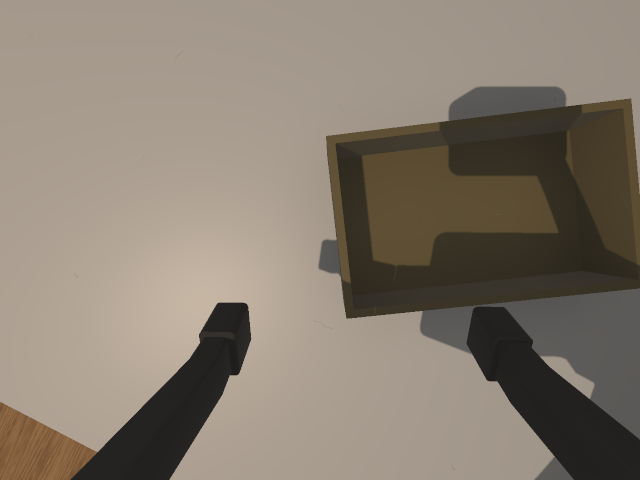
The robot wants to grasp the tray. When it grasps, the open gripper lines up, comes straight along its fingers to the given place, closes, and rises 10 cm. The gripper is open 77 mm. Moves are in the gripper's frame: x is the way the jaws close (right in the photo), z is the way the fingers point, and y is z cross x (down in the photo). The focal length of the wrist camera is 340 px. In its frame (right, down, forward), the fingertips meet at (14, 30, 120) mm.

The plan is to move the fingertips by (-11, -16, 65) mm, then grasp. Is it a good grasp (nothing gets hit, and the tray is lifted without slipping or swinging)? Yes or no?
Yes

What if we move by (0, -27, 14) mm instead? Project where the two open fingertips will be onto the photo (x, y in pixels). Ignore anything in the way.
(252, 236) and (466, 238)

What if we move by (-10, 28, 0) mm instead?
(230, 382) and (431, 387)

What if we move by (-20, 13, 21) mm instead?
(216, 318) and (397, 321)

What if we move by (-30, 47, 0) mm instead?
(187, 416) and (376, 421)

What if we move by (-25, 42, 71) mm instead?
(240, 308) and (369, 311)

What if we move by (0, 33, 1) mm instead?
(257, 390) and (454, 395)

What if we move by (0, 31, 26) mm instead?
(268, 345) and (436, 348)

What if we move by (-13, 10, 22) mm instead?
(233, 311) and (415, 314)
